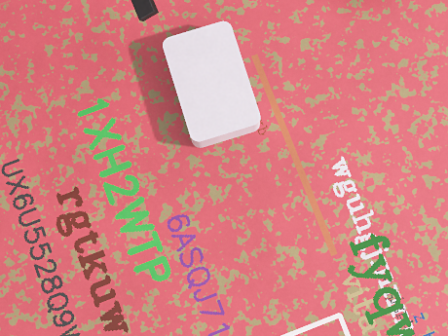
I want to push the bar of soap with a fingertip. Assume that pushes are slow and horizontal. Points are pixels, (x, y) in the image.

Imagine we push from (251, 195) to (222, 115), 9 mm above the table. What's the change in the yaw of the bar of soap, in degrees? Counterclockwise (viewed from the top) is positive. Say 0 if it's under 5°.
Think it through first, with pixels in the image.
In the image, it goes mostly up.
The center of mass is at (211, 84).
The push's line passes through the center of mass.
Pushing up, through the center of mass, slides it with almost no turn.
Answer: 0
